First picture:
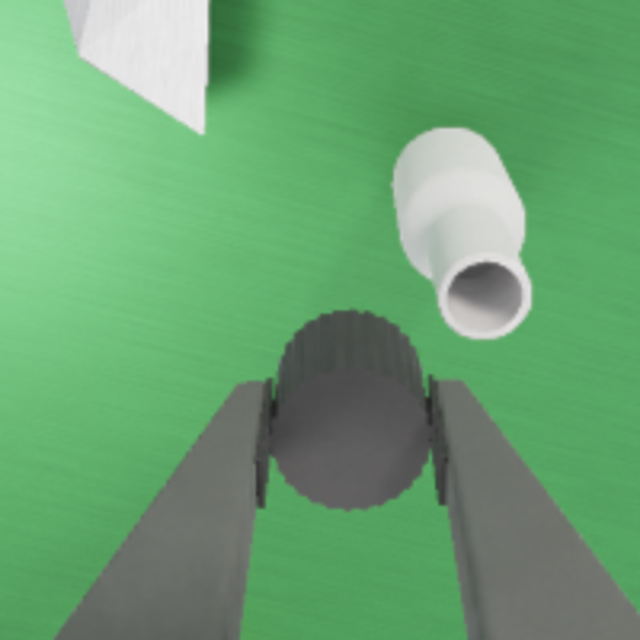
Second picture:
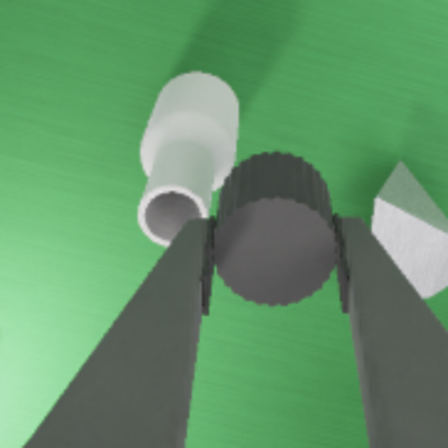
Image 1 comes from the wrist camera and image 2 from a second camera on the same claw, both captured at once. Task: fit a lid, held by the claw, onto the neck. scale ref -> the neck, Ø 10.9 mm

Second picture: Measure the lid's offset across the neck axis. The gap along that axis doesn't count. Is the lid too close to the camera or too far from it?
Too close
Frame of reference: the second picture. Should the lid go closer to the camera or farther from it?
Farther
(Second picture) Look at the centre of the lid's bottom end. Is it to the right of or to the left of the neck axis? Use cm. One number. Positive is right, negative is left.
1.48
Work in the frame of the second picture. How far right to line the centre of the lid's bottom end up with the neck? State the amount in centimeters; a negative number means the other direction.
-1.48
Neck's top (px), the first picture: (484, 297)
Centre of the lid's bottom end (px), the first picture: (349, 375)
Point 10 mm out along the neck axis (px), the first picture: (495, 332)
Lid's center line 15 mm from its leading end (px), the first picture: (350, 441)
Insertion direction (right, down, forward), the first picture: [-0.01, -0.37, 0.93]
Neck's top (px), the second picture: (173, 217)
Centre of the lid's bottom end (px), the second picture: (274, 201)
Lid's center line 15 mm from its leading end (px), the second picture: (274, 253)
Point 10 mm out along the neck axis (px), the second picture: (165, 248)
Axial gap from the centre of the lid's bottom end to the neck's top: 0.76 cm
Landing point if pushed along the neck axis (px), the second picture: (274, 180)
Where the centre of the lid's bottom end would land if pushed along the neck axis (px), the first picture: (349, 347)
